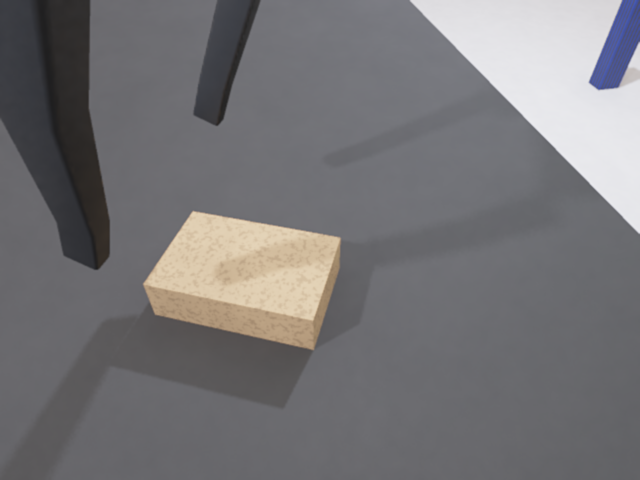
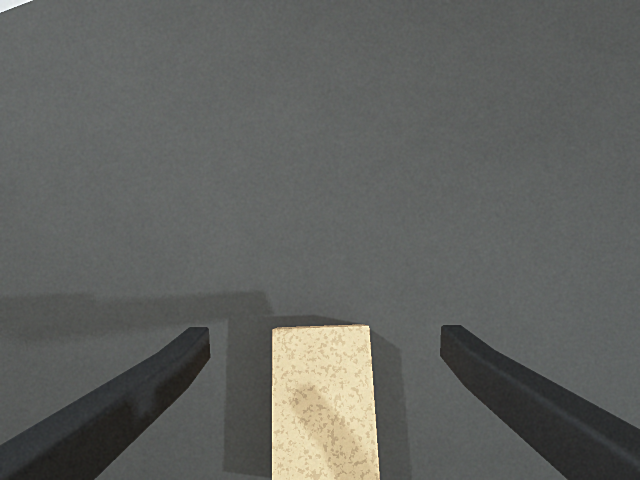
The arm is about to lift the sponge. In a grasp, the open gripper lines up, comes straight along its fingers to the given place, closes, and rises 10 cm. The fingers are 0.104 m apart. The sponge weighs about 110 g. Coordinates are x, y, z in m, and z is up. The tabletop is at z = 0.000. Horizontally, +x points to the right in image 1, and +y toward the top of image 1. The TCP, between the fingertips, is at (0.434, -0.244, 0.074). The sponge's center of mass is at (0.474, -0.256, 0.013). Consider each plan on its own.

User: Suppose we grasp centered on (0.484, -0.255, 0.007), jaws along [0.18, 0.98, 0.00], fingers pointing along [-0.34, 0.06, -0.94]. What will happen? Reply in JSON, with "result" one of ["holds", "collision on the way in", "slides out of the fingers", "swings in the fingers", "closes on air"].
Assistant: {"result": "holds"}

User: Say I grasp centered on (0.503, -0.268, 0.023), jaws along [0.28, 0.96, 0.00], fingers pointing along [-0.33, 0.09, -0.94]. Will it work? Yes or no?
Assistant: Yes

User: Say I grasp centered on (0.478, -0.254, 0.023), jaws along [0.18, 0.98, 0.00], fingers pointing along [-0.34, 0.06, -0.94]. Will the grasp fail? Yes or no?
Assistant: No

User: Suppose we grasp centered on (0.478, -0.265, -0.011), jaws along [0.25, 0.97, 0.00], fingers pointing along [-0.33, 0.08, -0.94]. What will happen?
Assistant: A finger hits the table on the way in.

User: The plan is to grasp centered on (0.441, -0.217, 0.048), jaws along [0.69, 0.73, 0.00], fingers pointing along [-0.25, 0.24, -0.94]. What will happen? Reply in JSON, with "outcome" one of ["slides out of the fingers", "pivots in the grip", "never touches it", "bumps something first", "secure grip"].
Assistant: {"outcome": "never touches it"}

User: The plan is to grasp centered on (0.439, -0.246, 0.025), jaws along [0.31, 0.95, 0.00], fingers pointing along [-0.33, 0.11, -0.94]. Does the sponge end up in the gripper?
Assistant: Yes

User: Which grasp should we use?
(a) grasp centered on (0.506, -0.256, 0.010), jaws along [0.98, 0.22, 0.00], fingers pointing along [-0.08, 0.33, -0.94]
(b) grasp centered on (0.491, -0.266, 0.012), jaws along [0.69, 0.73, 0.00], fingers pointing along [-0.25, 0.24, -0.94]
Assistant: (b)

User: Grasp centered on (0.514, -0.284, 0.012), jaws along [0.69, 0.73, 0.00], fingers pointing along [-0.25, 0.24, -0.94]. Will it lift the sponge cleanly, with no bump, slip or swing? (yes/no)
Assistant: no

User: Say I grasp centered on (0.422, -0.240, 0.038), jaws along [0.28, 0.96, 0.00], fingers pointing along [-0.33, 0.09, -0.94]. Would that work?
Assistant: No

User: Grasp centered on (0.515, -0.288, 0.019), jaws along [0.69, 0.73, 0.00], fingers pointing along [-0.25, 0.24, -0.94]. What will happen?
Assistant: It slips out as the fingers close.

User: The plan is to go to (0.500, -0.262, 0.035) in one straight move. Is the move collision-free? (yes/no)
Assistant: yes

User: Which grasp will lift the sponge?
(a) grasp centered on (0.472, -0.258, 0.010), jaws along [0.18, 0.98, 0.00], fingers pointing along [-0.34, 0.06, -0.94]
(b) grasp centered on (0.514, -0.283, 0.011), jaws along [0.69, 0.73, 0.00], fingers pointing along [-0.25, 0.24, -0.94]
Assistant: (a)
